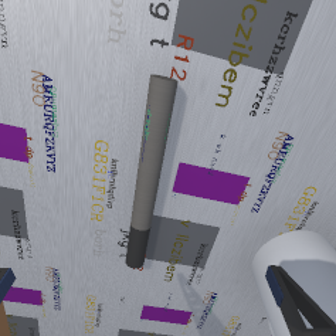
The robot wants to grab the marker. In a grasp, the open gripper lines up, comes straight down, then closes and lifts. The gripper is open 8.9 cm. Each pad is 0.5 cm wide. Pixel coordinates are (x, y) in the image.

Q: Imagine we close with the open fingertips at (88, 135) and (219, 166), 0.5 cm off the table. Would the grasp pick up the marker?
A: Yes
